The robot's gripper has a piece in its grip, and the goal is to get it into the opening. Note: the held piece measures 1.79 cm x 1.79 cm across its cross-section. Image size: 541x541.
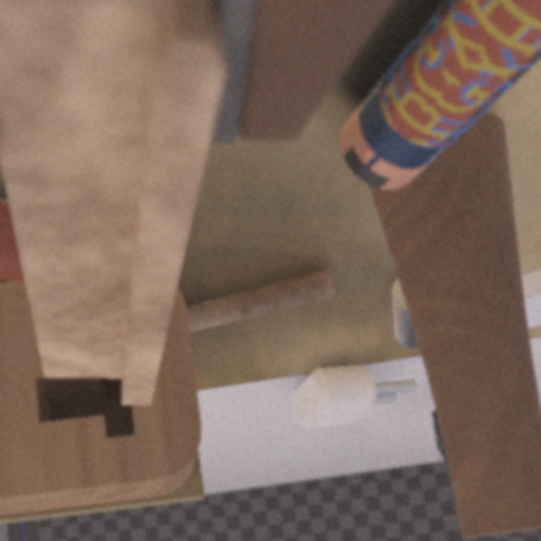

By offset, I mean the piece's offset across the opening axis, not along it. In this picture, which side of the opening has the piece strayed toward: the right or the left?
It has strayed toward the right.
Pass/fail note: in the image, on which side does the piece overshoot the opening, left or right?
Right
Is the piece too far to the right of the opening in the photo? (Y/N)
Y
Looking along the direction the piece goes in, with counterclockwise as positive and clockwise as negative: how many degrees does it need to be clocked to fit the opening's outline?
6.4°
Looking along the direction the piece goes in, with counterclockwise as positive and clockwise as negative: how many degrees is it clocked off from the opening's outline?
-6.4°
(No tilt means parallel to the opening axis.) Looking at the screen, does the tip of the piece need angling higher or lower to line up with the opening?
Higher
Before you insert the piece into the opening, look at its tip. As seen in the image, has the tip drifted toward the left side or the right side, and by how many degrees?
The left side, 3.7 degrees
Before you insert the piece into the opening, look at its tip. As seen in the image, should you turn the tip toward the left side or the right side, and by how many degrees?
The right side, 3.7 degrees
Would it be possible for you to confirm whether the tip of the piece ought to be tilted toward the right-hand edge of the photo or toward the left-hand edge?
It ought to be tilted toward the right-hand edge.
